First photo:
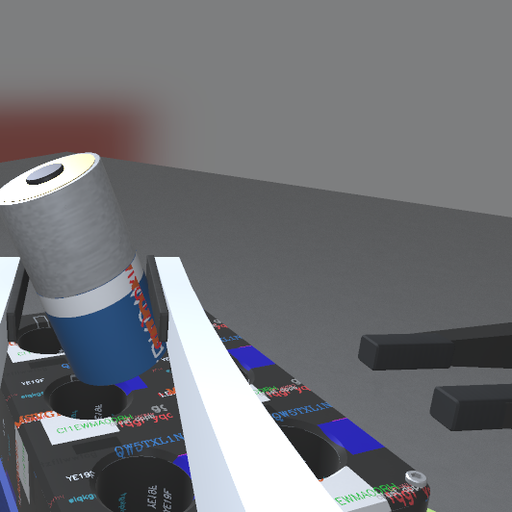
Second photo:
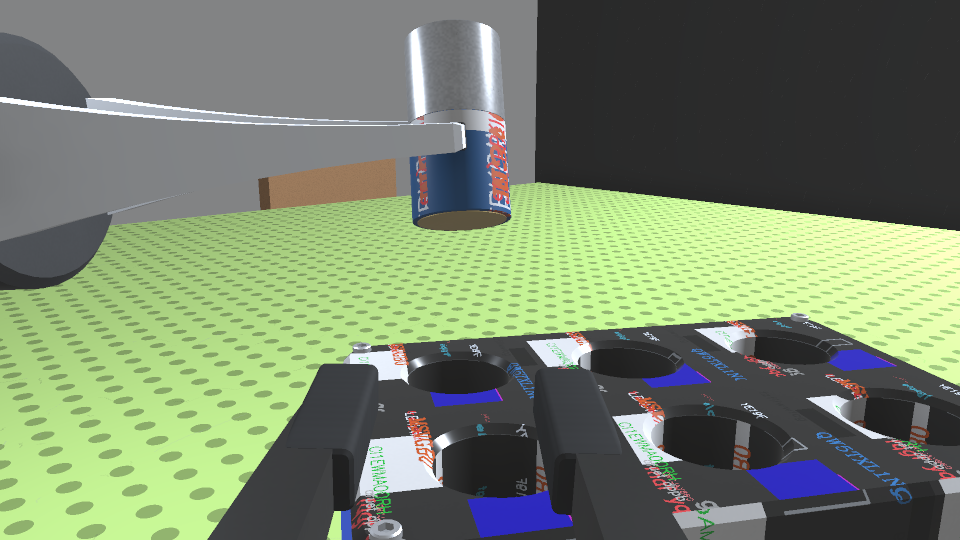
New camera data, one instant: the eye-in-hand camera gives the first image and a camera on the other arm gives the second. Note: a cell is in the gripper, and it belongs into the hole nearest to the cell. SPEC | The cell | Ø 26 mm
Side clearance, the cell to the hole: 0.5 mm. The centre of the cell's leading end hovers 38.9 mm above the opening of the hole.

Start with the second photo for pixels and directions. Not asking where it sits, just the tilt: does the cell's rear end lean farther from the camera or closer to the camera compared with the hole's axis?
Farther
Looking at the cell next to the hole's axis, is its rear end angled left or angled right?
Left
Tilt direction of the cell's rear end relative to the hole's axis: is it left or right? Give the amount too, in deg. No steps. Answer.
3 degrees left
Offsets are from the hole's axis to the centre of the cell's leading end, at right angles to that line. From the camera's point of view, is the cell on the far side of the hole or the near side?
The far side
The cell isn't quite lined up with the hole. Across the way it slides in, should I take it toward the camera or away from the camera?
toward
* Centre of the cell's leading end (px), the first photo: [120, 352]
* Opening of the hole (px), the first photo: [145, 480]
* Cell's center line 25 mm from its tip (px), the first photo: [85, 270]
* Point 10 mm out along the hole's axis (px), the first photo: [146, 449]
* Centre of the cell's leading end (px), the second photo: [462, 221]
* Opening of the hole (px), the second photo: [458, 371]
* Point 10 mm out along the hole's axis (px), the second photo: [458, 335]
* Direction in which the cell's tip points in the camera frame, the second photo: [0.06, 0.99, -0.14]
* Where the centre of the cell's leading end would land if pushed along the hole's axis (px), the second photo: [463, 361]
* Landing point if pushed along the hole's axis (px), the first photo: [118, 480]
